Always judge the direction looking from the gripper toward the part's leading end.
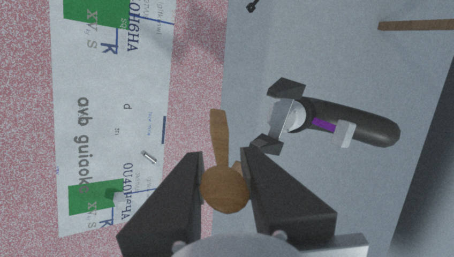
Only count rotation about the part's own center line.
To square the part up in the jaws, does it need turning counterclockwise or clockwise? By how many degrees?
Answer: Counterclockwise, 14.3°
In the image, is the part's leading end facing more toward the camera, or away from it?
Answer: Away
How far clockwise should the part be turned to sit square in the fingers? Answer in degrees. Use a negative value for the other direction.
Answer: -14.3
